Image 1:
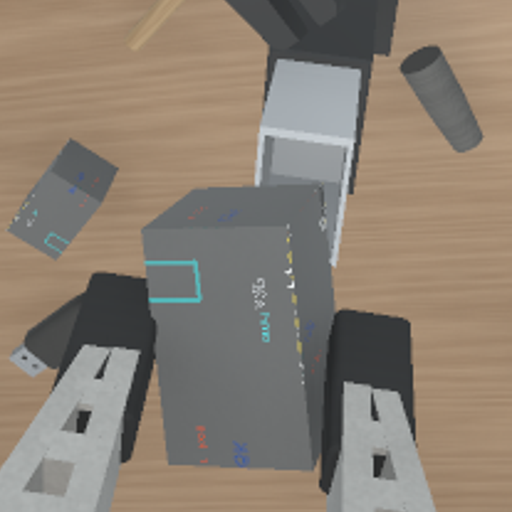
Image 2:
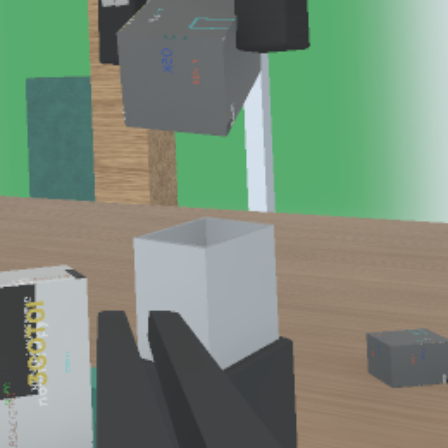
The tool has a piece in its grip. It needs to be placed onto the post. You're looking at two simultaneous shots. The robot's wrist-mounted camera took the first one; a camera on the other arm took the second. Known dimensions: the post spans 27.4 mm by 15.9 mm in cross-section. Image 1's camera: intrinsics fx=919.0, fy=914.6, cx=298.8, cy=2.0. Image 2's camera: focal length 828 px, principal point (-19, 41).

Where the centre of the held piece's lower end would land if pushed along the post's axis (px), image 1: (290, 176)
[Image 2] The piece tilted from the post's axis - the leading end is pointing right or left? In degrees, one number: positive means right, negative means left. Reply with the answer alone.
1
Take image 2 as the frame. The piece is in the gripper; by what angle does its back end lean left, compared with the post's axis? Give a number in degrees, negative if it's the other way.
1
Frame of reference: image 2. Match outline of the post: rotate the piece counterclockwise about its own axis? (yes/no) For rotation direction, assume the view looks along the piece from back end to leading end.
No
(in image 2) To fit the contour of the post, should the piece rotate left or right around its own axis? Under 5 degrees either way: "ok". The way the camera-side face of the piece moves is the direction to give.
Left
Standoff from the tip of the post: 27.3 mm
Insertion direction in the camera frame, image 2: [0.03, 1.00, -0.03]
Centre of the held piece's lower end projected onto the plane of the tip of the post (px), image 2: (202, 236)
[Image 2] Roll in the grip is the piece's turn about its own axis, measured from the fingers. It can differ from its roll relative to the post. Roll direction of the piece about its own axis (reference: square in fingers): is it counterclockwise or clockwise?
Counterclockwise
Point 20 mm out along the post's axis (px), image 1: (285, 279)
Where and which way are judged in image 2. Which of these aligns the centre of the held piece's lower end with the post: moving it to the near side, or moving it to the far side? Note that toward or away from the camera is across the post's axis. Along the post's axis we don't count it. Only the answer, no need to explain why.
Far side
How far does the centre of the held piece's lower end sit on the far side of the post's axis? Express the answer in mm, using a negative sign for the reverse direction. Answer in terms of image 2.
-4.7
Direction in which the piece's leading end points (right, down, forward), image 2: [0.14, 0.93, 0.33]
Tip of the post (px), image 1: (299, 198)
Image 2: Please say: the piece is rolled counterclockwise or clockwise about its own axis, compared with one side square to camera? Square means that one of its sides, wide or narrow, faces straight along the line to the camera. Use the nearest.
Clockwise
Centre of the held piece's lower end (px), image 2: (196, 98)
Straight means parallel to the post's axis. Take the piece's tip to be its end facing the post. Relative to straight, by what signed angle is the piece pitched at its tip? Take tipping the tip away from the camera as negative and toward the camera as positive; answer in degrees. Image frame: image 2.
-22°
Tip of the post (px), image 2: (205, 231)
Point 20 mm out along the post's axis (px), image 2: (201, 132)
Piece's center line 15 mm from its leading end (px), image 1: (236, 334)
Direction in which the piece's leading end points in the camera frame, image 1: [0.25, -0.08, 0.97]
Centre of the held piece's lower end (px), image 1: (269, 289)
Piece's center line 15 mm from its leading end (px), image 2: (192, 27)
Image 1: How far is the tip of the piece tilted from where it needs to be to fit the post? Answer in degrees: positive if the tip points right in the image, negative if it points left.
+11°
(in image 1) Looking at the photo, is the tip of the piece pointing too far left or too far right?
It's pointing too far right.
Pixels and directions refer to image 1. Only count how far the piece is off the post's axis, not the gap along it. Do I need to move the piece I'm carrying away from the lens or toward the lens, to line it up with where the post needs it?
I need to move it away from the lens.
